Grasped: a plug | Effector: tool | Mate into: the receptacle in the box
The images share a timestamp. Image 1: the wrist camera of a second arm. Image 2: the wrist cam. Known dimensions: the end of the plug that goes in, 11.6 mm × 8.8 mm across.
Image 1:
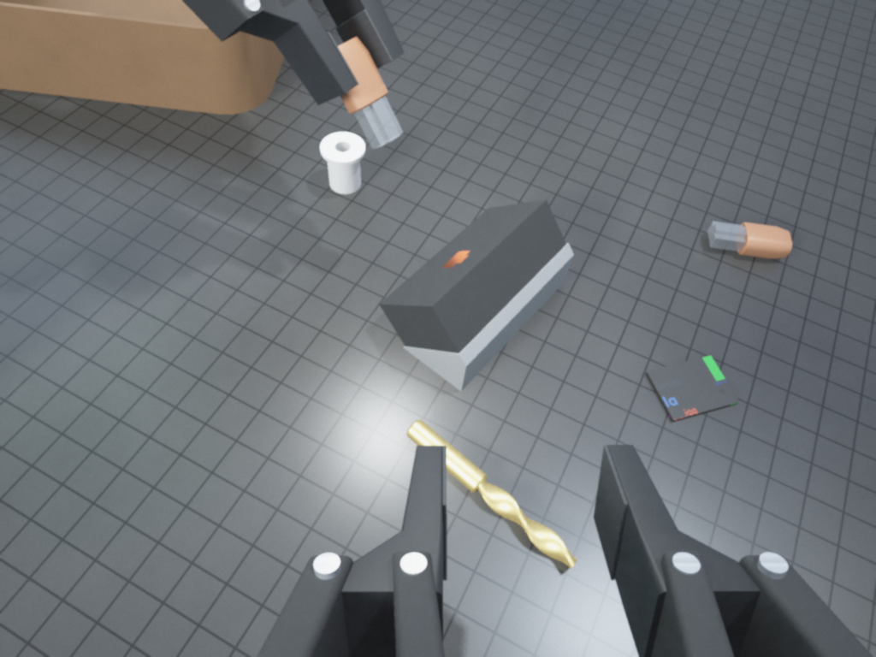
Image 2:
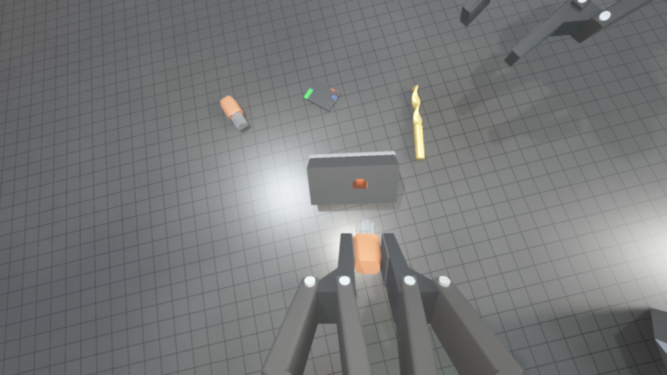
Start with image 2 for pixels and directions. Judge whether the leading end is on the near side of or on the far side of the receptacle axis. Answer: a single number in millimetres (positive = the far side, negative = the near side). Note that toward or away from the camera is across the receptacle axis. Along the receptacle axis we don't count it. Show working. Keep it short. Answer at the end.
Image 2: leading end at (365, 225), receptacle at (360, 185)
Image 1: leading end at (388, 141), receptacle at (455, 259)
Let g be the gap along the axis, d the offset away from image 2's camera, and s the offset to the right in image 2
s ≈ 0.2 mm
In image 2 it looks 27.4 mm out along the axis: 0.47 g + 0.88 d = 27.4
In image 1 it looks 51.8 mm out along the axis: 0.94 g + 0.26 d - 0.22 s = 51.8
Solving: g = 54.6 mm, d = 2.0 mm
Final answer: 2.0
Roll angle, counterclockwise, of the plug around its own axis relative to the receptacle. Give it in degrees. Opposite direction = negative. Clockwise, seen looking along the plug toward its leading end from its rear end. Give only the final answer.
-3
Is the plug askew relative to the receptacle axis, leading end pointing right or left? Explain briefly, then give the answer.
Leading end at (365, 225)
30 mm back along its center line: (366, 258)
If it were straight, that would be at (368, 258)
The difference has a component of 2.0 px left
At about 1.78 px/mm, that's 2.0 / 1.78 = 1.1 mm
Its rear end leans asin(1.1 / 30) = 2° that way, so its leading end points right
Final answer: right
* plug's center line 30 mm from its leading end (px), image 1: (349, 64)
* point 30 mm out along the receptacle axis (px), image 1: (421, 196)
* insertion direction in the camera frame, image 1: [0.46, 0.78, 0.42]
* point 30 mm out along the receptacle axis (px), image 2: (362, 203)
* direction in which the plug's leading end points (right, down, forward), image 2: [0.07, -0.48, 0.87]
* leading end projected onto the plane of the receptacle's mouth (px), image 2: (360, 186)
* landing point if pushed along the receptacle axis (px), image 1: (452, 259)
